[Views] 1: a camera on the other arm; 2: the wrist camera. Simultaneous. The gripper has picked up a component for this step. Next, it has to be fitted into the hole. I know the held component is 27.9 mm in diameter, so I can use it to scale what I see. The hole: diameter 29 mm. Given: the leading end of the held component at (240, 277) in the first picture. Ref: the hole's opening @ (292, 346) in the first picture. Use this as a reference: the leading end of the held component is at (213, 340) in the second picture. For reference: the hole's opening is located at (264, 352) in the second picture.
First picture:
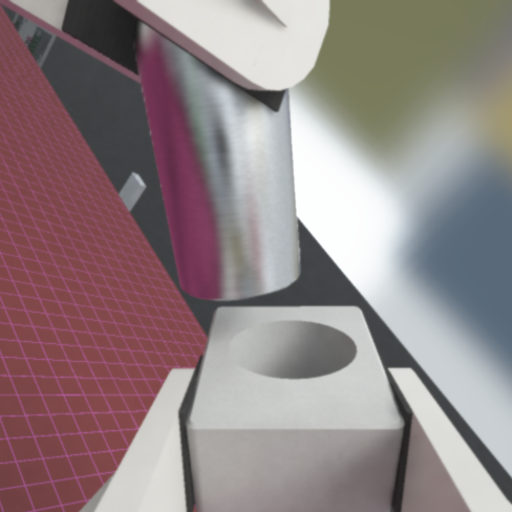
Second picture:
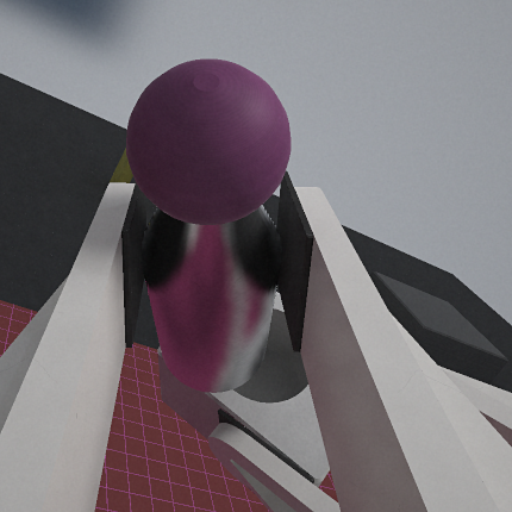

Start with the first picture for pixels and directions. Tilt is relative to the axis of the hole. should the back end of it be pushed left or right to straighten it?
right
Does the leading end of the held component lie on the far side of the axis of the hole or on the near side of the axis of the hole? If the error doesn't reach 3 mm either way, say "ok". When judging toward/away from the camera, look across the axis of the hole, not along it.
Far side
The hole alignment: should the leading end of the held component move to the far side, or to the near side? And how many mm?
Near side, 10.1 mm
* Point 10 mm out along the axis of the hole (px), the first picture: (293, 305)
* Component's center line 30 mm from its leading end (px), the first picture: (222, 134)
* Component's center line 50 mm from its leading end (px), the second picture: (210, 238)
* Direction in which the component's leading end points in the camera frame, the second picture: [0.05, 0.59, 0.81]
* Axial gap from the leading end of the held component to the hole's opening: 12.8 mm
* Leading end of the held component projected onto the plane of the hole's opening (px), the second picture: (211, 360)
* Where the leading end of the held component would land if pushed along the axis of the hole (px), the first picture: (242, 328)
